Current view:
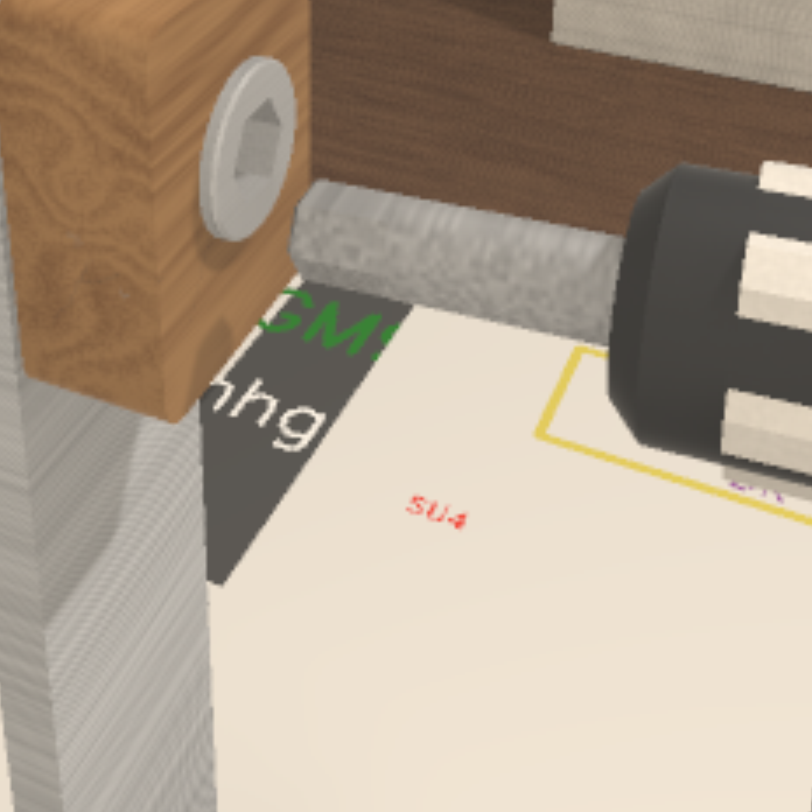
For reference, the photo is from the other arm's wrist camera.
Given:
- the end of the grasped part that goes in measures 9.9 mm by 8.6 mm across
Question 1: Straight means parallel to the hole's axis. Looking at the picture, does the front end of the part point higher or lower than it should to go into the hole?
lower

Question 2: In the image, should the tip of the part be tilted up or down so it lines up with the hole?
up

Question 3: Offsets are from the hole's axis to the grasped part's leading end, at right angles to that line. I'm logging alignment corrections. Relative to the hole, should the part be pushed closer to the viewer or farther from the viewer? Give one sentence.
It should be pushed closer to the viewer.

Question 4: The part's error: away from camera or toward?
Away from the camera.

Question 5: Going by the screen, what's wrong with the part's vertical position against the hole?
It's low

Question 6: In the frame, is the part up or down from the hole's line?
It's down from the line in the frame.
